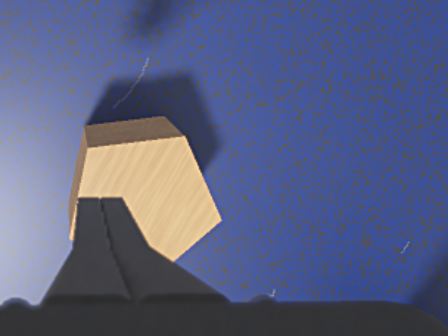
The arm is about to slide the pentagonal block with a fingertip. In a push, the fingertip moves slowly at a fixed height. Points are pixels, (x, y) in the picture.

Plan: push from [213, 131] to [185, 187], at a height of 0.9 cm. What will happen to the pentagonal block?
It slides, and turns clockwise by about 25° (seen from above).
